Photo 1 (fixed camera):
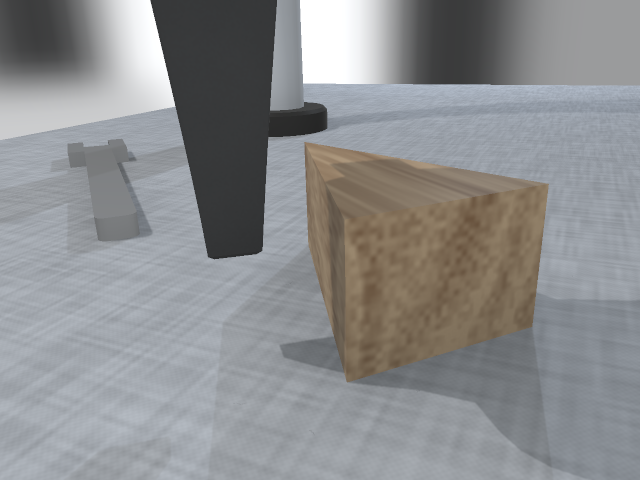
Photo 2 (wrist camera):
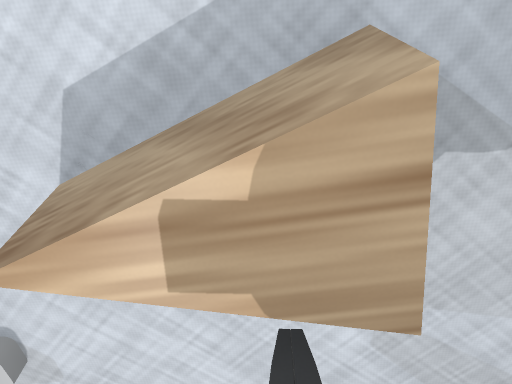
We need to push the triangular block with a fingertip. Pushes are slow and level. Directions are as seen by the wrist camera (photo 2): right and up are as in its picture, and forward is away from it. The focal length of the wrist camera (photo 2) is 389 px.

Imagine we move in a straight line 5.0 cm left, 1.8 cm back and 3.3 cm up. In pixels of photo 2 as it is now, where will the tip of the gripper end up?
(87, 237)

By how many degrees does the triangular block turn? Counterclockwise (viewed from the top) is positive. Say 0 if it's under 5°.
-13
